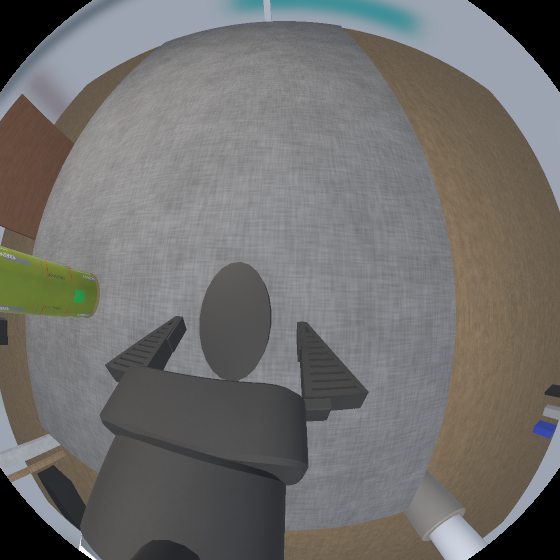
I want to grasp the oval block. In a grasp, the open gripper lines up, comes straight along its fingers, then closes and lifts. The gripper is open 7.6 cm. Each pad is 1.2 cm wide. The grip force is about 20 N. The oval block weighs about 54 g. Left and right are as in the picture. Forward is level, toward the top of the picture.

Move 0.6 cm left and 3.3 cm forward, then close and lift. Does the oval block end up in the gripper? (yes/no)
no

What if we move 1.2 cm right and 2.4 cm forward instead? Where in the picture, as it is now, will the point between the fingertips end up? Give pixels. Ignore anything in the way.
[256, 290]
